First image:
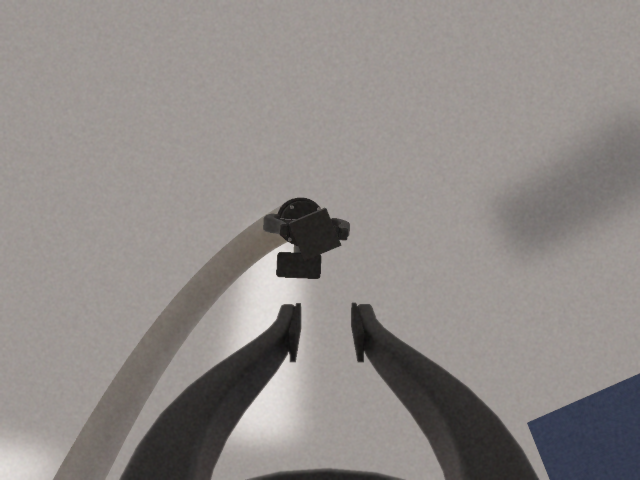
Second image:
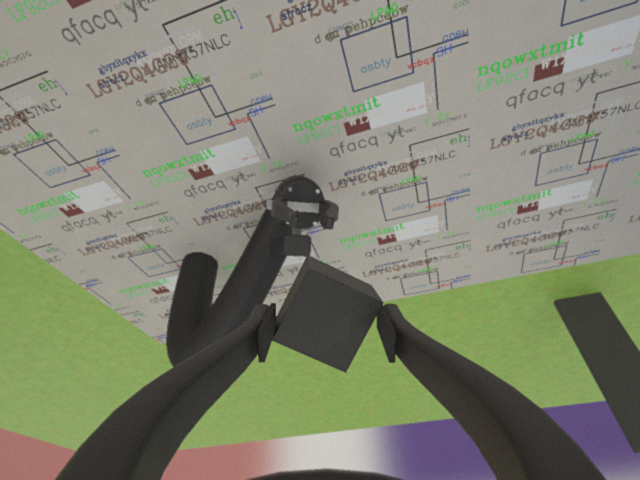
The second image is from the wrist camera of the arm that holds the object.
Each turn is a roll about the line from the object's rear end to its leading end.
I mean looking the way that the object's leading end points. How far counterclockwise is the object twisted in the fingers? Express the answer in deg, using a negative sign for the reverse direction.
-27
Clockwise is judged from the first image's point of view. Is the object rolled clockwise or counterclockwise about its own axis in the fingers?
Counterclockwise
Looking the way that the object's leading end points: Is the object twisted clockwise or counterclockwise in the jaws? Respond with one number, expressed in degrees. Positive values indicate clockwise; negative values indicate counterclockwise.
27
